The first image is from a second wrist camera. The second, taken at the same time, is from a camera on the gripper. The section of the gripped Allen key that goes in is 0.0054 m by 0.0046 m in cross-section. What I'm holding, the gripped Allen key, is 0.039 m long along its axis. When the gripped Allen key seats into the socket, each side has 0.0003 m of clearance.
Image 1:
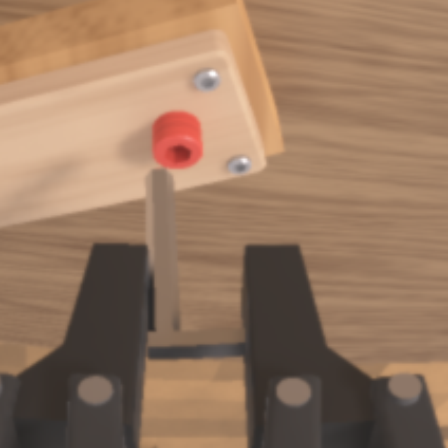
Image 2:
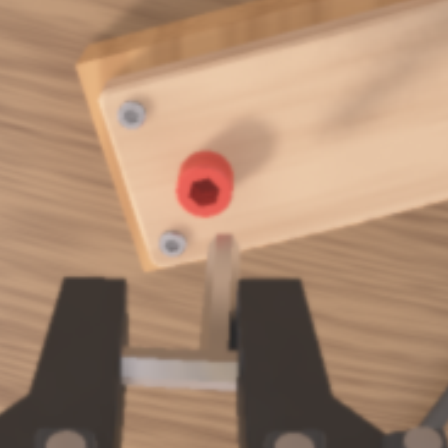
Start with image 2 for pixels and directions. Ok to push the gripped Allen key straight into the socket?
No. Turn the gripped Allen key 16.5° counterclockwise, as seen from its back end. Move the gripped Allen key 4.1 mm left and 5.0 mm closer to the camera. Then push it straight in.
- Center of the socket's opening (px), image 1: [178, 154]
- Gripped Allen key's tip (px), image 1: [159, 175]
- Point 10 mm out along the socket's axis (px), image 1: [180, 192]
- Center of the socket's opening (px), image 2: [204, 192]
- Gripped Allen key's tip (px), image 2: [224, 245]
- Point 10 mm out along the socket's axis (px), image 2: [201, 217]
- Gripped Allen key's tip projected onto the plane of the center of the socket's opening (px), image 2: [225, 219]
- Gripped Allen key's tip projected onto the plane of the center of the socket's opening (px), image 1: [158, 137]
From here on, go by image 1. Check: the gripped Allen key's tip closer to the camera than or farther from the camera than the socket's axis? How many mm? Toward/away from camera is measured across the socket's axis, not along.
Closer, 5.2 mm
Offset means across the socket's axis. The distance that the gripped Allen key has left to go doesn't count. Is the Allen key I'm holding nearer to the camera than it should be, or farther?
It's nearer than it should be.
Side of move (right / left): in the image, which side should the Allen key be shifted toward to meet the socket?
Right
